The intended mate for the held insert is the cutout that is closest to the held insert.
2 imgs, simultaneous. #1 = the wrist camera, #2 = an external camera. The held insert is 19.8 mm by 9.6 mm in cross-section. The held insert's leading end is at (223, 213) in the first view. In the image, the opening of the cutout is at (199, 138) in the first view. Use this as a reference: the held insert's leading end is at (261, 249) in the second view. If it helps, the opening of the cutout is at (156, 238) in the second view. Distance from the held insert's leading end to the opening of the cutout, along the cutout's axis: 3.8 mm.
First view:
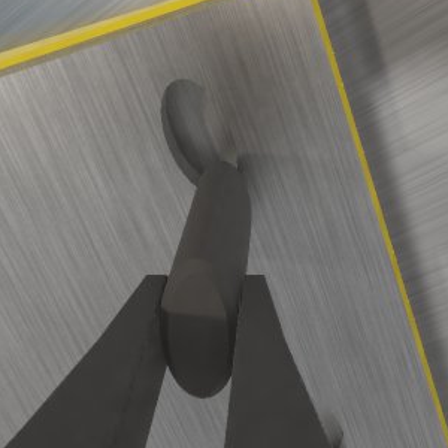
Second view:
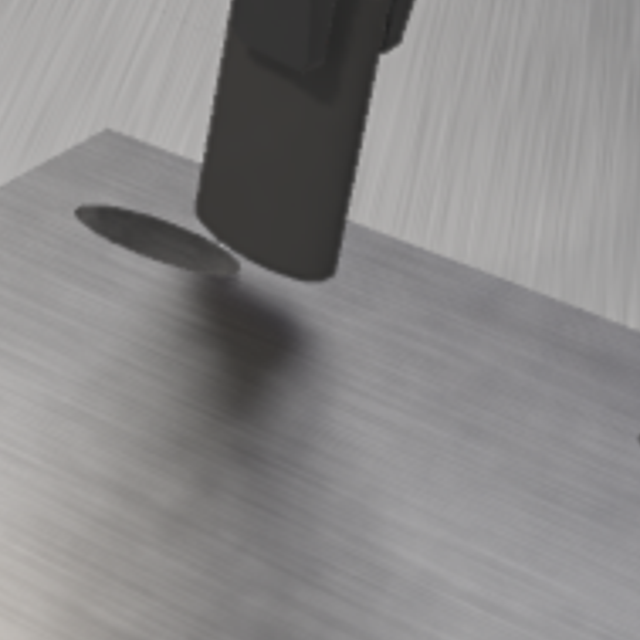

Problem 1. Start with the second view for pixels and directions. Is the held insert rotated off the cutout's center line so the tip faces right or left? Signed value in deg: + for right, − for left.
1
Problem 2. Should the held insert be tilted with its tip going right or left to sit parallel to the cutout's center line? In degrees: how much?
1° left
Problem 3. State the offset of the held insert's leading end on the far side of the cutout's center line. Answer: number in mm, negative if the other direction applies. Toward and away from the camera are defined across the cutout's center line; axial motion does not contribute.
-5
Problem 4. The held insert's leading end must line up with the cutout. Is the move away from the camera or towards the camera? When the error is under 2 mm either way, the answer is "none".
away
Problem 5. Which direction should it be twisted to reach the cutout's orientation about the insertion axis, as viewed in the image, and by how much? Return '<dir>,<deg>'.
counterclockwise,18
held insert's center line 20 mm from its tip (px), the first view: (211, 273)
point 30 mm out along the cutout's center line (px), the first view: (177, 216)
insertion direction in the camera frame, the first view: [-0.03, -0.34, 0.94]
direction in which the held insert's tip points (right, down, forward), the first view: [0.00, -0.33, 0.94]
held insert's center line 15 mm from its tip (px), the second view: (284, 127)
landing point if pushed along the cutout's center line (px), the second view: (255, 279)
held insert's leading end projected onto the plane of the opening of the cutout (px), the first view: (224, 203)
